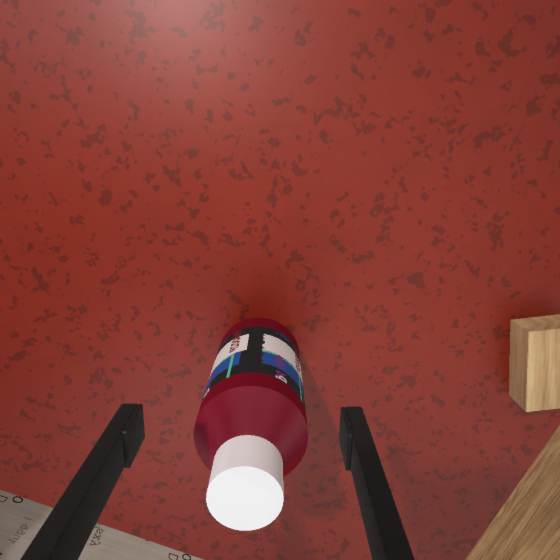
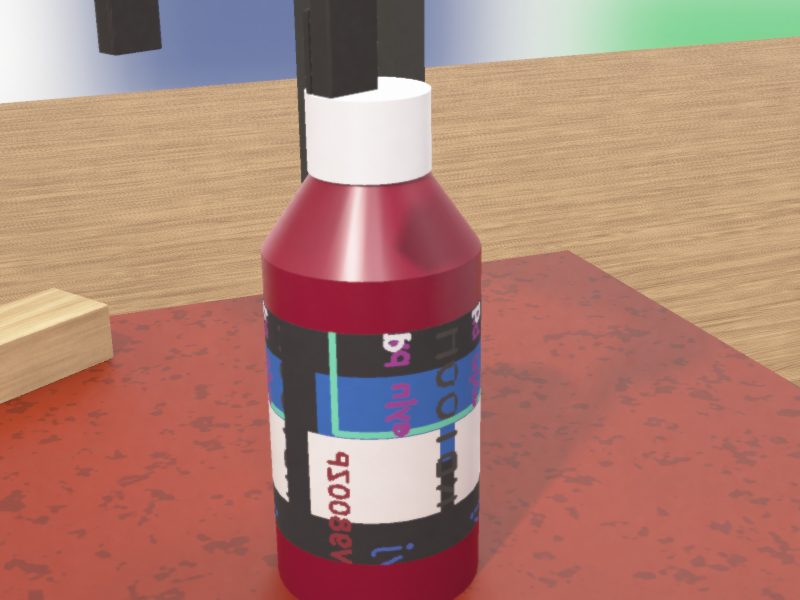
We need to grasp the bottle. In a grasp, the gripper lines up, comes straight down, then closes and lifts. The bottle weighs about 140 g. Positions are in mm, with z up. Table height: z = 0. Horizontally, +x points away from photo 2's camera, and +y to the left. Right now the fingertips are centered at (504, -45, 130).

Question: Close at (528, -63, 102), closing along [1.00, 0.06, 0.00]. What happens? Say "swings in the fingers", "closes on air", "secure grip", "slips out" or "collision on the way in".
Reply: secure grip
